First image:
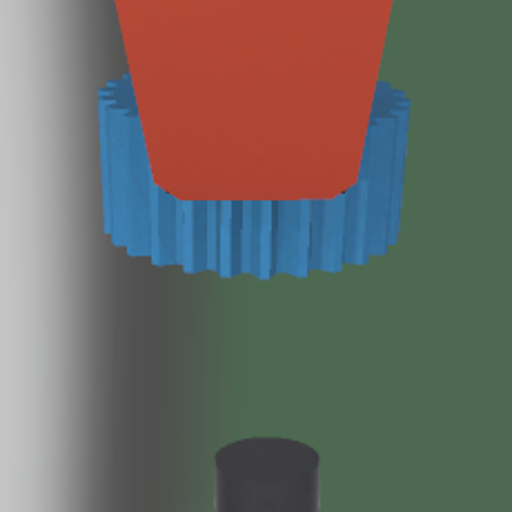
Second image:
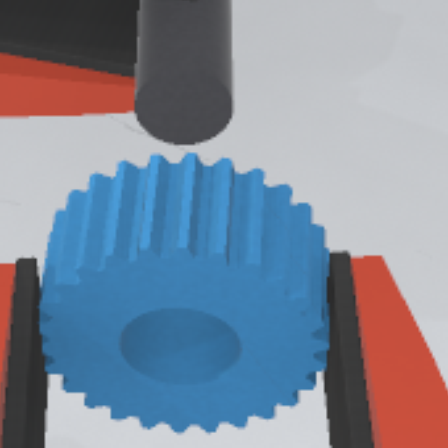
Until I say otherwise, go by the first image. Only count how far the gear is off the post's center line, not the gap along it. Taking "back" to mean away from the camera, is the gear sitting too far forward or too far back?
too far back
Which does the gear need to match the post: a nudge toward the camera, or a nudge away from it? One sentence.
It needs a nudge toward the camera.
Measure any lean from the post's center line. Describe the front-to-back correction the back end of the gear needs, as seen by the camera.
Leaning away from the camera
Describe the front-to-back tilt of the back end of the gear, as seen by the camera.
Leaning toward the camera
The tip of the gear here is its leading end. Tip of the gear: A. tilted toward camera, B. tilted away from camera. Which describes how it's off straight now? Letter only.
B
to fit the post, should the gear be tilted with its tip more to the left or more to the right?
right
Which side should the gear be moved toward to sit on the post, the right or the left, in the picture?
right
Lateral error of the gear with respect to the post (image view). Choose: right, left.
Left
